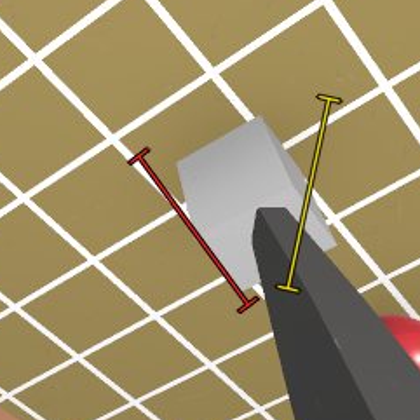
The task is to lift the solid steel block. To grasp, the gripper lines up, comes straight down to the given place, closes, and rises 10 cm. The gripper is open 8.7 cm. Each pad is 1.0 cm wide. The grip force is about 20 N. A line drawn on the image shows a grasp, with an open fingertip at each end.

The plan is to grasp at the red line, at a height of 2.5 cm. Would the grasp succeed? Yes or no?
Yes
